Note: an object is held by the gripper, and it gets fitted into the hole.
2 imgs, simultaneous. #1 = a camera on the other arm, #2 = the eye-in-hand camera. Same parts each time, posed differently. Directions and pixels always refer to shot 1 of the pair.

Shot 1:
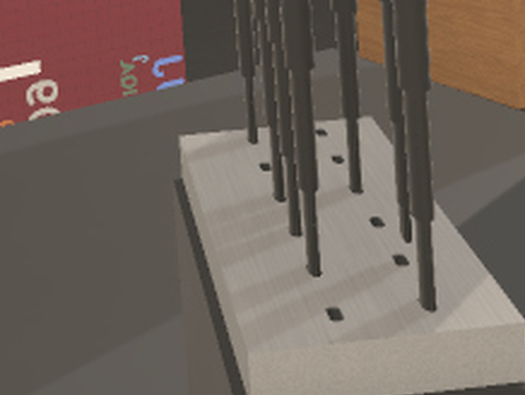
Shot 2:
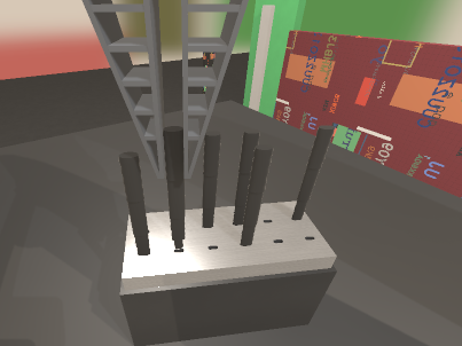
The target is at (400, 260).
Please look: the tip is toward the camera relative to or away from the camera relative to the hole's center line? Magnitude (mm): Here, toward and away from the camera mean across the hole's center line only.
0.2 mm away
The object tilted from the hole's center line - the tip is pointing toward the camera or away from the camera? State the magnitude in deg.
0°
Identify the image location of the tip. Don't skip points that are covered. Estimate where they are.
(406, 239)

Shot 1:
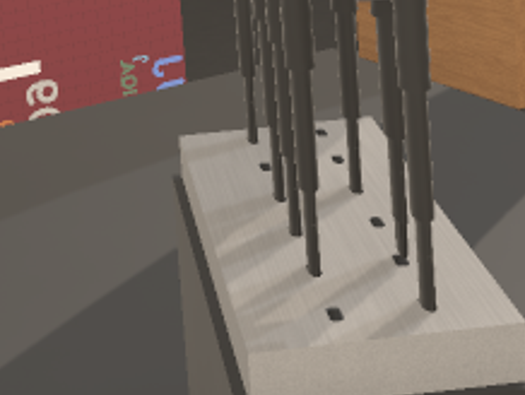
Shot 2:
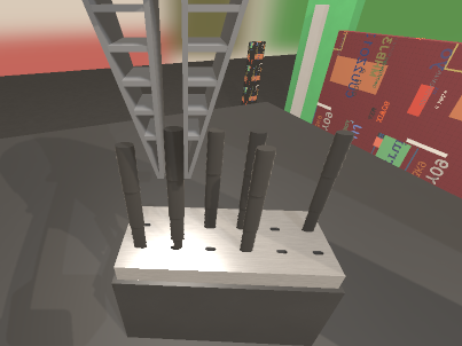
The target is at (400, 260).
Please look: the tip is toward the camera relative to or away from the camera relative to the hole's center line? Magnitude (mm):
1.6 mm away
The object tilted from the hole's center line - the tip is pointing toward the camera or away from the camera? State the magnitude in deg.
0°
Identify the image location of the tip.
(402, 253)

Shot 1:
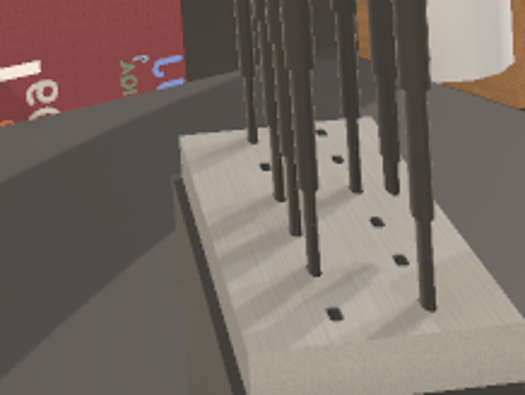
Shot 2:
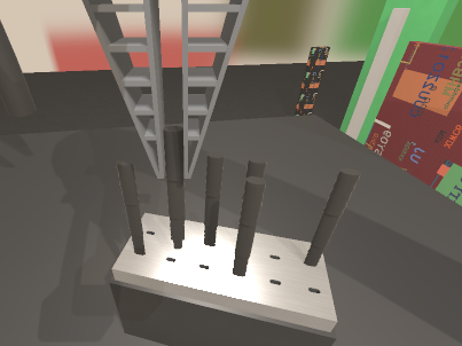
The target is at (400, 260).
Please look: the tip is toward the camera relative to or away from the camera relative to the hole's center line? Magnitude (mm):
4.4 mm away
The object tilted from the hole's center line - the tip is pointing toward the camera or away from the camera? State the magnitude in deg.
0°
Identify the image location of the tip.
(392, 193)

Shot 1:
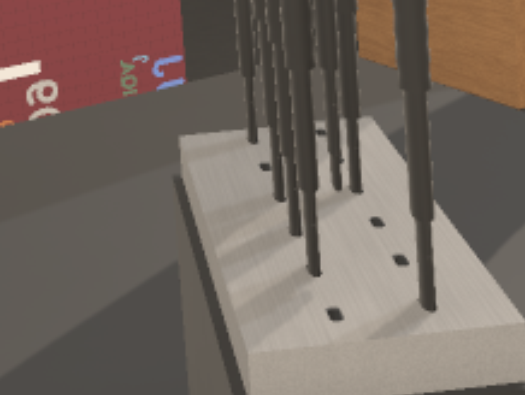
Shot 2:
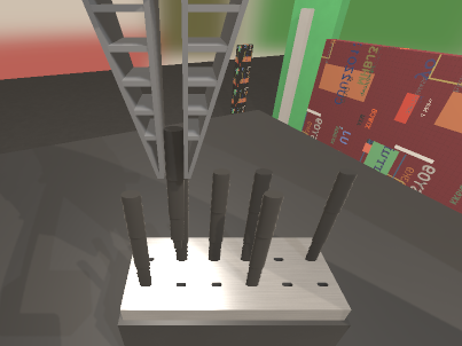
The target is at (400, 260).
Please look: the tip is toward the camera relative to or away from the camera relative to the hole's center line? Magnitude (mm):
4.0 mm toward
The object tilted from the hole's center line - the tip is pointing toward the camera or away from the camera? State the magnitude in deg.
0°
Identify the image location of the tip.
(336, 188)
